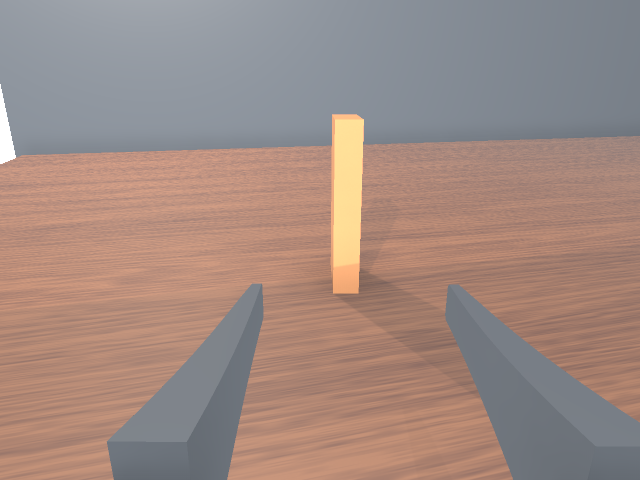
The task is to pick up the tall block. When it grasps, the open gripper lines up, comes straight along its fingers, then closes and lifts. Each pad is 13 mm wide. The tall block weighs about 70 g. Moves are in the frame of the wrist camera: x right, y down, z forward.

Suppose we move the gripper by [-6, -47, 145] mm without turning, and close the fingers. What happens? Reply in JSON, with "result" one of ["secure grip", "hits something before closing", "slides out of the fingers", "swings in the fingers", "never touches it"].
{"result": "secure grip"}
